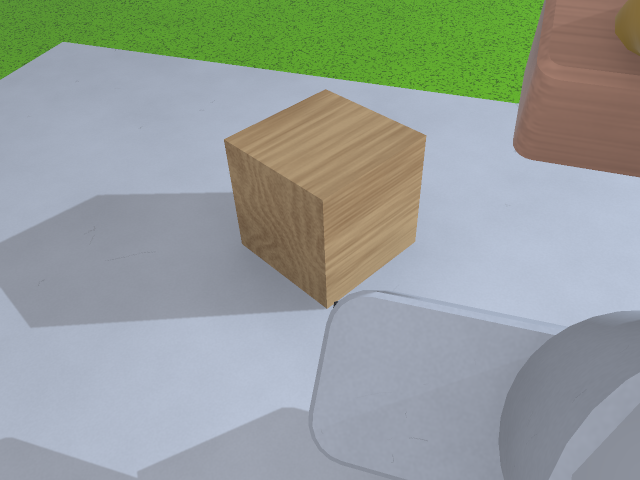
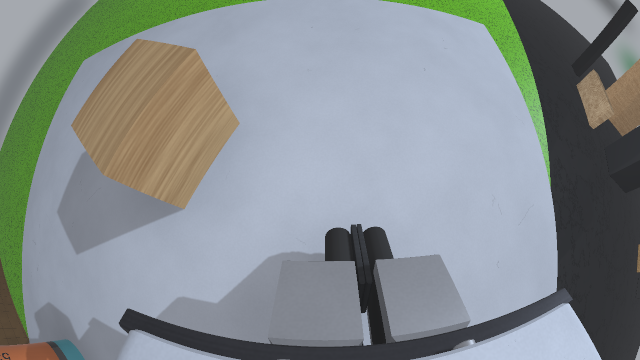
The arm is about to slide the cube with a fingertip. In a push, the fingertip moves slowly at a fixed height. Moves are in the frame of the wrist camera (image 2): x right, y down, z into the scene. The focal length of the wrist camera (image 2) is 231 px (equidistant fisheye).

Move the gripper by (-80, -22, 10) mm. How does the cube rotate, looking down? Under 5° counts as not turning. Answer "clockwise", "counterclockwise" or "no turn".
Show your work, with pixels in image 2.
The push goes from (354, 241) to (171, 179).
In image 2, it goes mostly left.
The center of mass is at (153, 121). Projected to the push's height, it's at (172, 138).
The push's line passes below the center of mass.
Pushing left, below the center of mass, turns it clockwise.
Answer: clockwise
